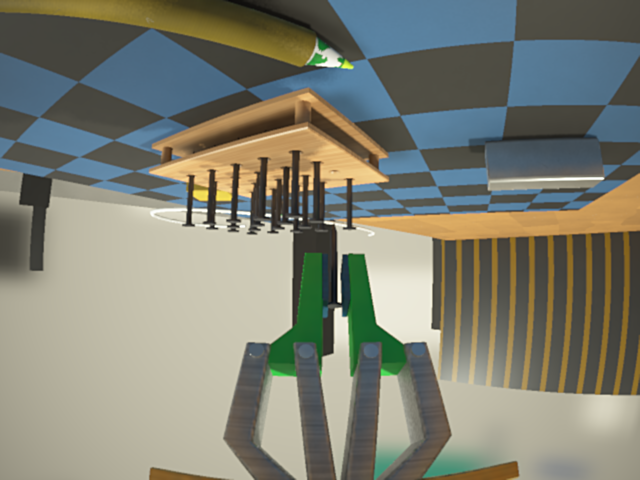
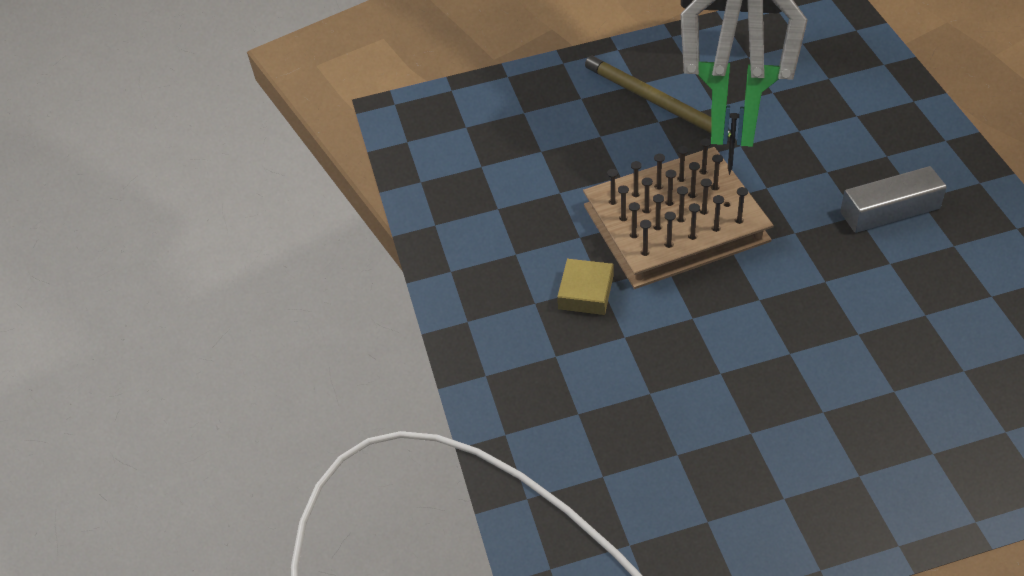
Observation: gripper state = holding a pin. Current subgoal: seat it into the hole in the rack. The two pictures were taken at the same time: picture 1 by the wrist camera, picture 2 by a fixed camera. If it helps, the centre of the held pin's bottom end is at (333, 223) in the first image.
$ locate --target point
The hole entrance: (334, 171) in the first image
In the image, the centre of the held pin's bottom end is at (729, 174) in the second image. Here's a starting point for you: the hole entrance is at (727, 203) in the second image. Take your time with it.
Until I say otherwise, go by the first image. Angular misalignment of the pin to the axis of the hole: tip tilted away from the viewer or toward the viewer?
away
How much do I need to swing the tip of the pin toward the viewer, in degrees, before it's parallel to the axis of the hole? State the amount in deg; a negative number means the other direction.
+21
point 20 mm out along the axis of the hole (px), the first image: (334, 218)
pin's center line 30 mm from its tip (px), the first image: (334, 293)
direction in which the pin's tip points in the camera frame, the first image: [0.01, -0.90, 0.43]
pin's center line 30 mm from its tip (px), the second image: (733, 123)
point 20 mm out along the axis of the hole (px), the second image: (729, 178)
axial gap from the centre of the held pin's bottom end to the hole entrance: 22.1 mm
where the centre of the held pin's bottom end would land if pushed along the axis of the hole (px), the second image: (726, 202)
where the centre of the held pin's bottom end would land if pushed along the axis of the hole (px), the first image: (334, 171)
